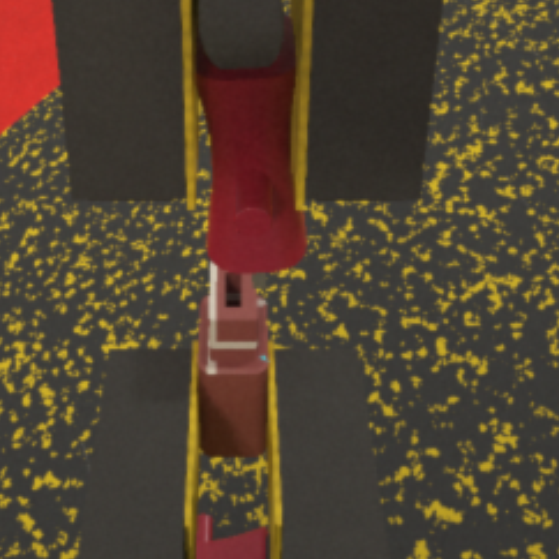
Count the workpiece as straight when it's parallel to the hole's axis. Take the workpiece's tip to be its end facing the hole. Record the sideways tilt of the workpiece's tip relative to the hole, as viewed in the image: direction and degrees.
Right, 3°
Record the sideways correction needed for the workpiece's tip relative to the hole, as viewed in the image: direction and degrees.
Left, 3°
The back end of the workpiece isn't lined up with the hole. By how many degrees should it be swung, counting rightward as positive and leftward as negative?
+3°
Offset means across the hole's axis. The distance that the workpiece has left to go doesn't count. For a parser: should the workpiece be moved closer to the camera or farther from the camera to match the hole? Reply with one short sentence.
It should be moved farther from the camera.
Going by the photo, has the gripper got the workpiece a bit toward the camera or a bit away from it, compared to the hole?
A bit toward the camera, 8.4 mm.
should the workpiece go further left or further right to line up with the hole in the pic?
further left
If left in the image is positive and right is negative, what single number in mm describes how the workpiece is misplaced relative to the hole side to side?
-3.0 mm
